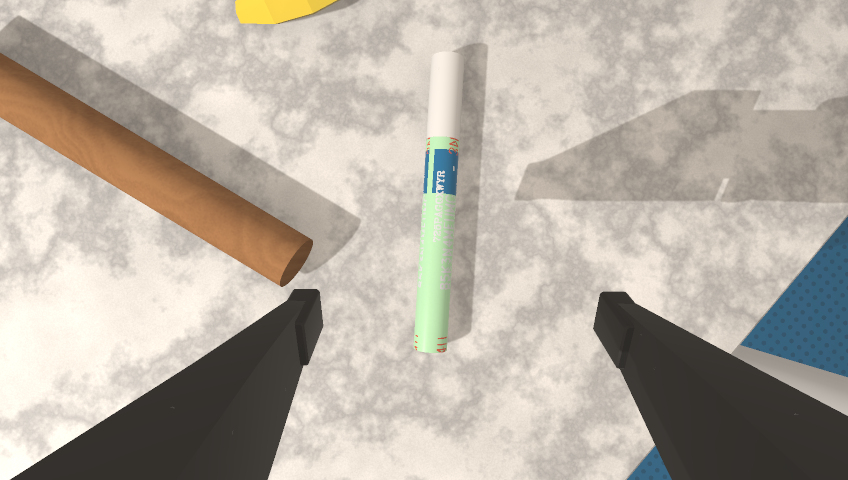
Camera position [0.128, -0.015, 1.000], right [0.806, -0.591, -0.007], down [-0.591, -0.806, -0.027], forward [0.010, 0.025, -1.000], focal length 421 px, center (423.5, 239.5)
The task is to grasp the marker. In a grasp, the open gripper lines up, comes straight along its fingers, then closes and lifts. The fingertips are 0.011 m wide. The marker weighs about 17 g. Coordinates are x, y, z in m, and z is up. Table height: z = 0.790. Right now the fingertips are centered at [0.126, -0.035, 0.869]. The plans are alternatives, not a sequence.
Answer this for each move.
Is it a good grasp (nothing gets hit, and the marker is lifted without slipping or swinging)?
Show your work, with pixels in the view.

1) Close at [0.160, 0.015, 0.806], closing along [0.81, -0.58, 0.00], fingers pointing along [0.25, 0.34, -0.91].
Open fingertips: [352, 161] and [535, 159]
Their height above the table: 0.016 m
Way in: clear.
The fingers overlap it by 0.003 m from their tips.
They meet a corner or a slope.
That's too steep for friction to hold.
Answer: No.

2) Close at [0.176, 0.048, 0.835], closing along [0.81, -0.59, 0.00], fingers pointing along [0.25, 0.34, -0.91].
Open fingertips: [323, 53] and [537, 51]
Their height above the table: 0.045 m
Way in: clear.
Between the pads: nothing. They close 0.029 m short of it.
Answer: No.

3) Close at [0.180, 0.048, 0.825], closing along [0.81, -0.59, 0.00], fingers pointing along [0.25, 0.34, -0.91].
Open fingertips: [337, 59] and [539, 58]
Their height above the table: 0.035 m
Way in: clear.
Between the pads: nothing. They close 0.018 m short of it.
Answer: No.

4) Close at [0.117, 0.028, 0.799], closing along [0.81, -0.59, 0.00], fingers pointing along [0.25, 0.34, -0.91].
Open fingertips: [268, 193] and [445, 193]
Their height above the table: 0.009 m
Way in: a finger hits the wooden rod at [237, 222].
Answer: No.
